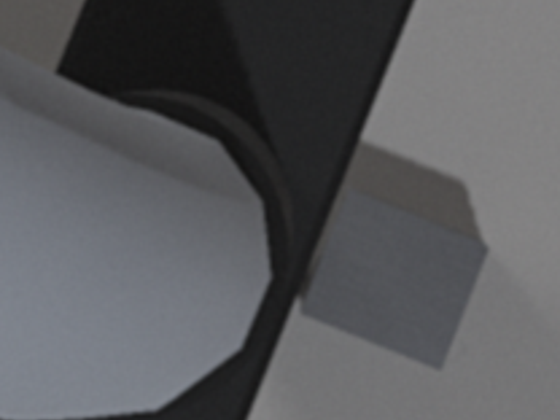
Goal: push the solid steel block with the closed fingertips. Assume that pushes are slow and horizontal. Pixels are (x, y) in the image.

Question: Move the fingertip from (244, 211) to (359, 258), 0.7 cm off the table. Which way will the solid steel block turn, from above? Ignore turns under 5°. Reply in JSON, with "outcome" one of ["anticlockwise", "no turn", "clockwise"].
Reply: {"outcome": "no turn"}
